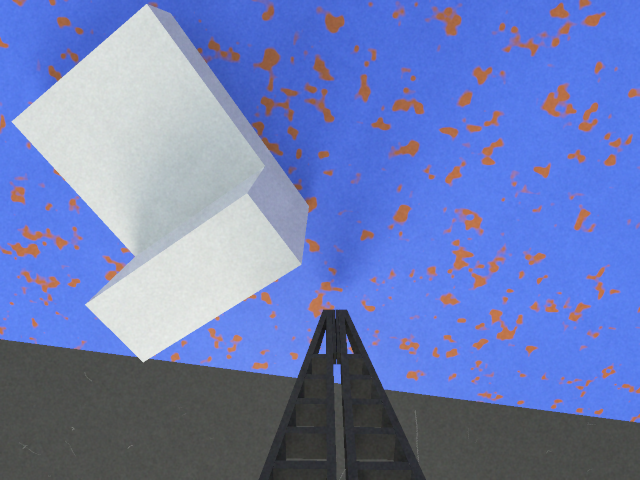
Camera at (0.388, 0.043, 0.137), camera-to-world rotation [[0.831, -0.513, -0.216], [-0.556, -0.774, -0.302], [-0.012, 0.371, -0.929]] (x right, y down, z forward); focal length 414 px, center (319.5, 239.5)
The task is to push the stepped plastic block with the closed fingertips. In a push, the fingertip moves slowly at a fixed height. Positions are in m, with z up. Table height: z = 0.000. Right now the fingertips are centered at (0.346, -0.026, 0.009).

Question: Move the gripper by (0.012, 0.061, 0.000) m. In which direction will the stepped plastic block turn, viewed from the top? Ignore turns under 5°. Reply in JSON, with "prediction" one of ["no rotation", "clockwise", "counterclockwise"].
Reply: {"prediction": "counterclockwise"}
